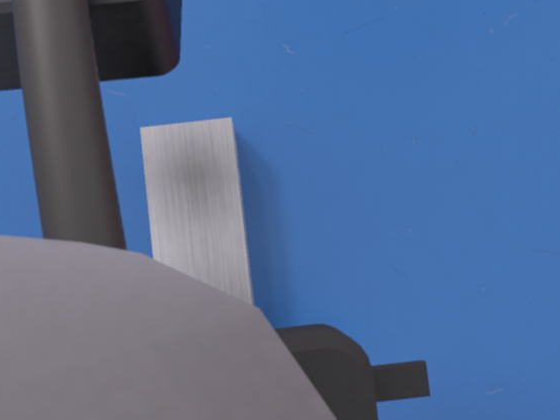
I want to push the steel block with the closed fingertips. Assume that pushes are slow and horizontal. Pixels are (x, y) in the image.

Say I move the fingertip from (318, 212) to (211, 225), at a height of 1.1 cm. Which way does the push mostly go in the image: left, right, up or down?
left

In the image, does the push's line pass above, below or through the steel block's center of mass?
Through it

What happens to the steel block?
It slides along with almost no turn.
